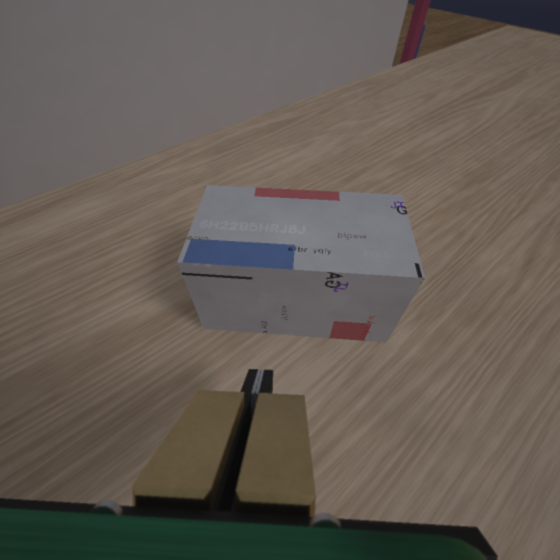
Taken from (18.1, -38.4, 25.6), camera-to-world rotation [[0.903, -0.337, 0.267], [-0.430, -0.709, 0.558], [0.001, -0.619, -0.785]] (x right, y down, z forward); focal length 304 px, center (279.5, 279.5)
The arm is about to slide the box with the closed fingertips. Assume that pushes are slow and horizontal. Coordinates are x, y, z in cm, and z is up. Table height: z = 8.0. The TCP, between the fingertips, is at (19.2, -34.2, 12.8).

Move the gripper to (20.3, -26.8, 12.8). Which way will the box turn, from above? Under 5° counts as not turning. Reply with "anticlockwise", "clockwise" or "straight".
clockwise

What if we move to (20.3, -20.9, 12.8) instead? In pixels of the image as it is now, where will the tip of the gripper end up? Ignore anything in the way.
(197, 202)

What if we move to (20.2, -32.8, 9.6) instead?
(270, 376)

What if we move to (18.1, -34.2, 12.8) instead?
(236, 400)

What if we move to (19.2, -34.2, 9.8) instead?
(263, 409)

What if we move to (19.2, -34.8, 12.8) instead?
(266, 403)

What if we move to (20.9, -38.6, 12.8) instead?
(354, 482)

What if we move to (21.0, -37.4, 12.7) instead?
(339, 446)
